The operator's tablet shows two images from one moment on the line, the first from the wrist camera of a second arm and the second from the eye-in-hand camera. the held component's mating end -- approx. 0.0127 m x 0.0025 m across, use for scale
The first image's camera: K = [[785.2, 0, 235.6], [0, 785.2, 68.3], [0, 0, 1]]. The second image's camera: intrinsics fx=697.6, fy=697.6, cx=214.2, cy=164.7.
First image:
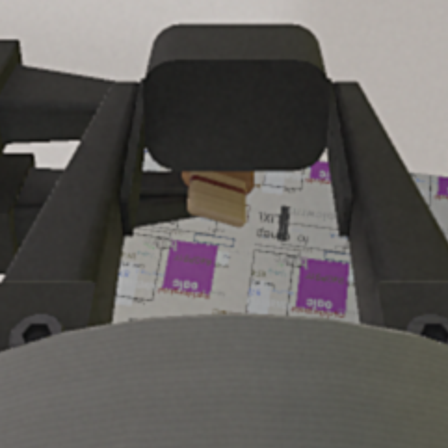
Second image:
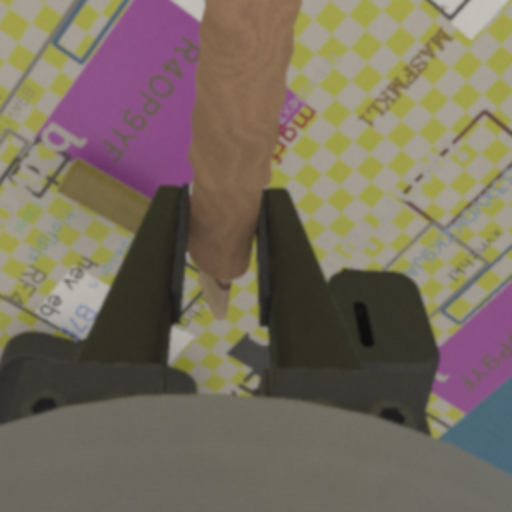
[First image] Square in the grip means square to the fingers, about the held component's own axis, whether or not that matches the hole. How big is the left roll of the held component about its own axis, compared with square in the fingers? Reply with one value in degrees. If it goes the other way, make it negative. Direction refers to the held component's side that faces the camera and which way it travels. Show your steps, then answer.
Across its leading end, its midline runs from [189, 209] to [243, 224]
Square in the fingers, that would run from [188, 216] to [245, 217]
So it's rolled about 21° right
Answer: -21

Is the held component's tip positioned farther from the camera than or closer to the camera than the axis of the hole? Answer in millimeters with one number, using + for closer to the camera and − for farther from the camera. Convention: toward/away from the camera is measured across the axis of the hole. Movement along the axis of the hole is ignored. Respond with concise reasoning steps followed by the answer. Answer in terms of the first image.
The first image: leading end at [216, 216], hole at [218, 95]
The second image: leading end at [211, 299], hole at [363, 323]
Let g be the gap along the axis, d the offset away from the first image's camera, and s the offset to the right in the first image
s ≈ 0.6 mm
In the first image it looks -25.1 mm out along the axis: 0.46 g - 0.89 d = -25.1
In the second image it looks -1.9 mm out along the axis: 0.72 g - 0.22 d + 0.66 s = -1.9
Solving: g = 6.4 mm, d = 31.5 mm
Answer: -31.5

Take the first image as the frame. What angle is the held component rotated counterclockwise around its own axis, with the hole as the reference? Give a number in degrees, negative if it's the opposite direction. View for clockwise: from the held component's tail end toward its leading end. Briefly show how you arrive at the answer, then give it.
Across its leading end, its midline runs from [189, 209] to [243, 224]
Matched to the hole, that would run from [188, 216] to [245, 217]
So it's rolled about 21° counterclockwise
Answer: 21
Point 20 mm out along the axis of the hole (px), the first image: [220, 49]
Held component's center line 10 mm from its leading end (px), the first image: [218, 186]
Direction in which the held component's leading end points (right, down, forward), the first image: [-0.01, 0.51, -0.86]
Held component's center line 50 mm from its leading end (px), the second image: [240, 76]
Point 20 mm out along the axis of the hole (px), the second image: [376, 249]
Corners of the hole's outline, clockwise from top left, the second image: [352, 301], [365, 301], [375, 347], [361, 346]
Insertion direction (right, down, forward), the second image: [-0.01, 0.84, 0.54]
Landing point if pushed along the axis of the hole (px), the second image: [211, 322]
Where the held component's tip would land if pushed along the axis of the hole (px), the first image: [216, 236]

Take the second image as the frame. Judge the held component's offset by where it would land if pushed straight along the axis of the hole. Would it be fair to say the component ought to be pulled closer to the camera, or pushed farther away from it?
pushed
